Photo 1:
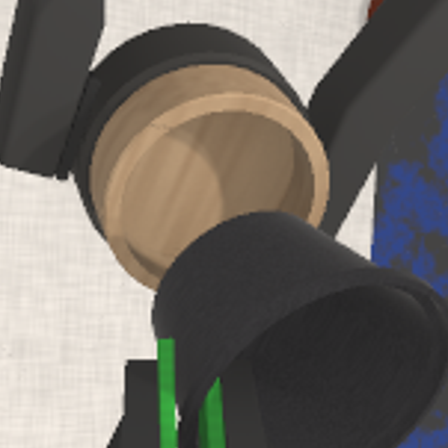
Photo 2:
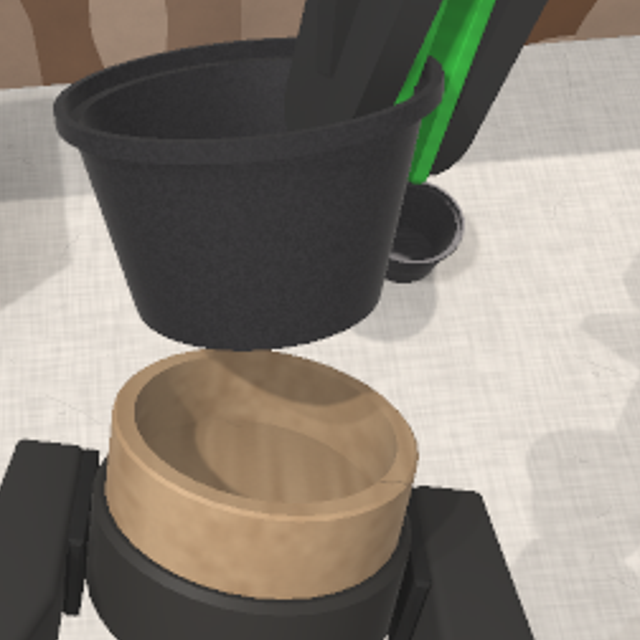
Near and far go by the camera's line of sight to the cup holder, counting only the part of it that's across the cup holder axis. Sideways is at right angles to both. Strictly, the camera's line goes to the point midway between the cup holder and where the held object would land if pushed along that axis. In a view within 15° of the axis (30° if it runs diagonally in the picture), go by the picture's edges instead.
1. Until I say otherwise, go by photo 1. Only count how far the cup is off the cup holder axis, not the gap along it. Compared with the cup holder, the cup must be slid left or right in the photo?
Right

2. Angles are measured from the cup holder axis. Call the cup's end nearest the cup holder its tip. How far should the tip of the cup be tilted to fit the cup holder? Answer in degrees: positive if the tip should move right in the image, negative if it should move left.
+6.9°

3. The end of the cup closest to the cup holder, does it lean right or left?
It leans left.

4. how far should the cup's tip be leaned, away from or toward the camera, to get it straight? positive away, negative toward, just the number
+8.9°

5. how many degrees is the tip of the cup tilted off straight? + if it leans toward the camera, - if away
+8.9°

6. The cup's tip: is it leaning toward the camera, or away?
toward

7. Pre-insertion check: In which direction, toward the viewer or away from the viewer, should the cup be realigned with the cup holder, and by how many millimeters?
Toward the viewer, 6 mm

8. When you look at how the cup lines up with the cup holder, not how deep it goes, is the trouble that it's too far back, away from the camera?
Yes

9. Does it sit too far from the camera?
Yes.
